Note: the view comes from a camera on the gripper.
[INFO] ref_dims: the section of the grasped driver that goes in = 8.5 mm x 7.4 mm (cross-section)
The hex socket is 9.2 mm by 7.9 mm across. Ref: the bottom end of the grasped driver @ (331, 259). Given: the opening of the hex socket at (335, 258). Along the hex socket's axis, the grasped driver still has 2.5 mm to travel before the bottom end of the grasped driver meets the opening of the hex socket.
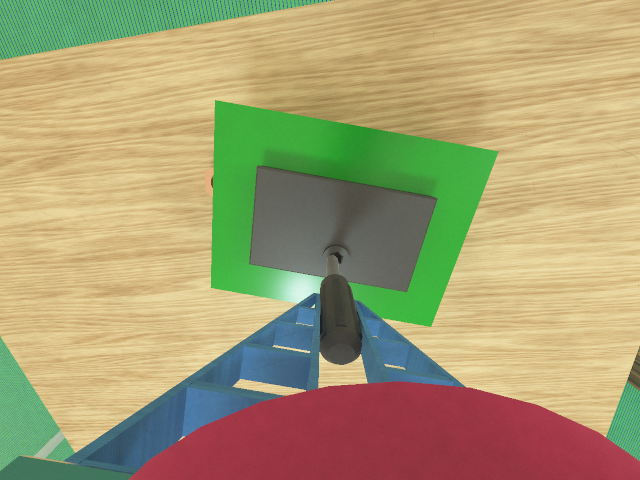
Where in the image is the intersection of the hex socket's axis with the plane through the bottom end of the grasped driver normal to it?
(335, 260)

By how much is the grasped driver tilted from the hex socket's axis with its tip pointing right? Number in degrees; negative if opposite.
-3

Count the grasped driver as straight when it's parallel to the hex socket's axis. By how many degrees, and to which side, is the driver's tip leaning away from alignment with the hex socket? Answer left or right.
3 degrees, left

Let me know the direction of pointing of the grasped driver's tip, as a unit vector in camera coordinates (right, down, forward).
[0.00, -0.33, 0.95]

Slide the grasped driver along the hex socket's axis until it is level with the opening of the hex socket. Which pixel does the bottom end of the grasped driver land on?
(331, 258)

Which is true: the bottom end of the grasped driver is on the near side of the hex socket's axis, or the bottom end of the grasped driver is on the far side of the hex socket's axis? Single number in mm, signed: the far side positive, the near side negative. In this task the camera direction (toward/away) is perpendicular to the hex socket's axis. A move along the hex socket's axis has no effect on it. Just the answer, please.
-0.2

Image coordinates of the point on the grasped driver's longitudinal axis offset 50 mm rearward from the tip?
(335, 299)

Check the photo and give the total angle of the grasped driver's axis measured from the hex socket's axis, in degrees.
3°
